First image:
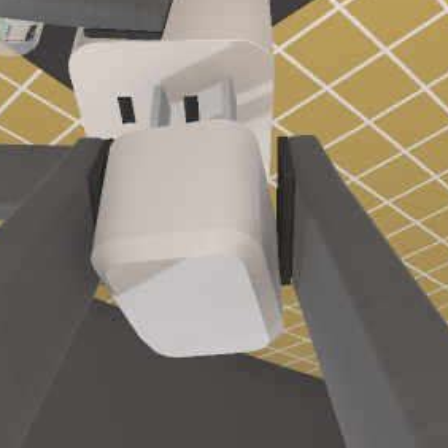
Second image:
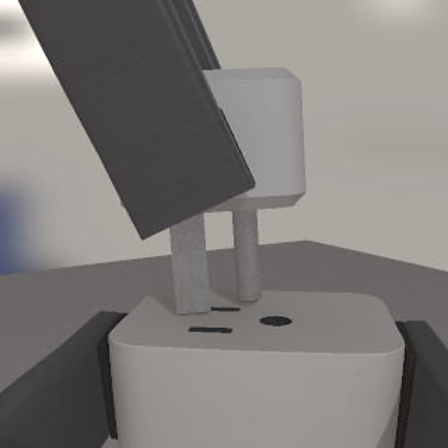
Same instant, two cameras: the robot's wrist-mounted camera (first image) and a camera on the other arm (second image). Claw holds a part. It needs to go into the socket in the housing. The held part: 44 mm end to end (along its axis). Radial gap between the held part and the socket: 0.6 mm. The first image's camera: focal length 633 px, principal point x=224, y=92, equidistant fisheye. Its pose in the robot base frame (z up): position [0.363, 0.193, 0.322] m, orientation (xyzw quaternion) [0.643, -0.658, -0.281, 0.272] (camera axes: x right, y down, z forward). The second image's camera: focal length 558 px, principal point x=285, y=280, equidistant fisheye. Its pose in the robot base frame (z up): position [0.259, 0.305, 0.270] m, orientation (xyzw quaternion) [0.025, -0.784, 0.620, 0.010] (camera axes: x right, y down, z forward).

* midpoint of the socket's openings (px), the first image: x=161, y=127
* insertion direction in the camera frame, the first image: [0.00, -0.70, 0.71]
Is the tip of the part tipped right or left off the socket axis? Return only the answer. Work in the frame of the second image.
right
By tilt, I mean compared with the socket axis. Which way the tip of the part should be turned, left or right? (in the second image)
It should be turned to the left.
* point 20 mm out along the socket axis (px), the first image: x=154, y=210
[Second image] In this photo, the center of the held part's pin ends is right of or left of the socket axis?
left
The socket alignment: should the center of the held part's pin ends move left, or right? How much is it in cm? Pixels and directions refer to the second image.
0.44 cm right
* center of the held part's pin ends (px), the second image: x=220, y=302
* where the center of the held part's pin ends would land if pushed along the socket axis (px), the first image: x=201, y=108
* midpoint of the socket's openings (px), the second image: x=243, y=319
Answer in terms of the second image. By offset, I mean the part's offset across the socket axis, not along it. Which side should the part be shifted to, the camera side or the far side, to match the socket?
The camera side, 9.0 mm.
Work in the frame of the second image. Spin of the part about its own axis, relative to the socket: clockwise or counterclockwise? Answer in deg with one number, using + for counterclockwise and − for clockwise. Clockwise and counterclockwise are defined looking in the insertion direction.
+10
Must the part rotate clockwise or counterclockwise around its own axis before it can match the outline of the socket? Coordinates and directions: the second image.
clockwise
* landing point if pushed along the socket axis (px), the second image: x=220, y=306
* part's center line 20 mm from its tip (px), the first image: x=198, y=190
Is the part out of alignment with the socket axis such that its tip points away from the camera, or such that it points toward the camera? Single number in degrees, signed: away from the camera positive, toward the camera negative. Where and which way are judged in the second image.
-1
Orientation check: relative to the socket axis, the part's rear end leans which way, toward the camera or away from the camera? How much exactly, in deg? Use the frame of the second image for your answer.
1° away
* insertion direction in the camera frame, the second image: [-0.02, 0.97, 0.23]
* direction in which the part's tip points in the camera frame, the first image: [0.00, -0.65, 0.76]
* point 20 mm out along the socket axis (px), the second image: x=244, y=210
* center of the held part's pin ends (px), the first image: x=201, y=110
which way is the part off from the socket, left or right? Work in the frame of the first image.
right
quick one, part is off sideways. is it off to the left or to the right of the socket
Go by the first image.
to the right
